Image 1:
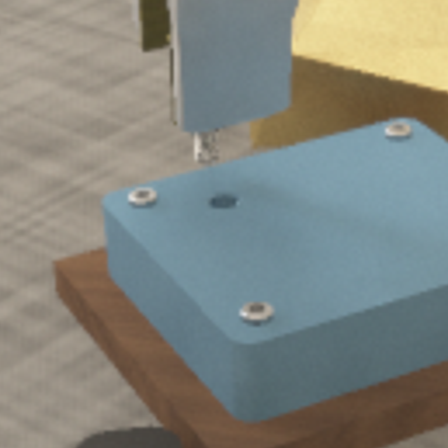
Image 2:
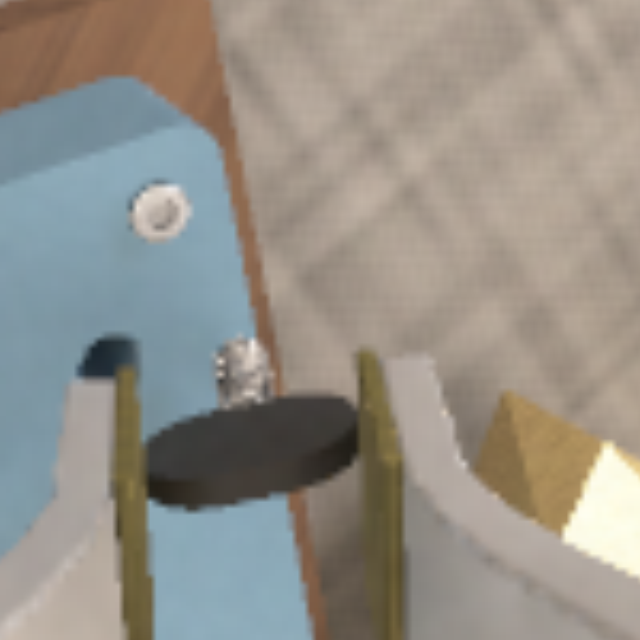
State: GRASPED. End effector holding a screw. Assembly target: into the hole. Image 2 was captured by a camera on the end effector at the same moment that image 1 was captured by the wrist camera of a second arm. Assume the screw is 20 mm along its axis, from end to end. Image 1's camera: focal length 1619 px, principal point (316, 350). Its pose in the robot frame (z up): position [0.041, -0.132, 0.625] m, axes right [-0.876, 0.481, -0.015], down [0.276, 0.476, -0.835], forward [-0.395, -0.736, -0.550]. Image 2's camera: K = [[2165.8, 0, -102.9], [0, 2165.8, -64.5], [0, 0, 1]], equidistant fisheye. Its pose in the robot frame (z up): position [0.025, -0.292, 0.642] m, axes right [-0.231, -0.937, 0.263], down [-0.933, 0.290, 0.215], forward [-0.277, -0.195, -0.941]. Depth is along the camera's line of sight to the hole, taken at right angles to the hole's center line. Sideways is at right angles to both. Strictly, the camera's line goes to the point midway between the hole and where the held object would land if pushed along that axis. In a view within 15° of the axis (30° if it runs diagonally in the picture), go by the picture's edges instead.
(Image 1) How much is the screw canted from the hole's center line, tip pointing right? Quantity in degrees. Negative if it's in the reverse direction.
-2
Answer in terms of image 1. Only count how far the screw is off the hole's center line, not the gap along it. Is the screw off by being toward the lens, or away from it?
Away from the lens, 8.2 mm.
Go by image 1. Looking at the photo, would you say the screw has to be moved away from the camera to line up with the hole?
No
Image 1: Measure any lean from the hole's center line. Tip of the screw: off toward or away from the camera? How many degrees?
Away, 22°
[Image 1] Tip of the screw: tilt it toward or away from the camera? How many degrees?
Toward, 22°
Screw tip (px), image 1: (206, 155)
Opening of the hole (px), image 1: (223, 200)
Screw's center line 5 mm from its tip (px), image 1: (206, 133)
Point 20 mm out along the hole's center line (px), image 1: (217, 75)
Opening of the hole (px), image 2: (112, 366)
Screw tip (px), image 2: (241, 361)
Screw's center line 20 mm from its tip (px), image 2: (253, 482)
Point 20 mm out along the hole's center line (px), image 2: (223, 490)
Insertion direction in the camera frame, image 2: [-0.26, -0.21, 0.94]
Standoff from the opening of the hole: 3.4 mm
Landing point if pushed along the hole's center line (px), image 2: (222, 343)
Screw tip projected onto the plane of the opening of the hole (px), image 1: (207, 175)
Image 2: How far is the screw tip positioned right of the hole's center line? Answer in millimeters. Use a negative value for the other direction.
6.8
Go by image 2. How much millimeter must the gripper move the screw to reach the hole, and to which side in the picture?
6.8 mm to the left
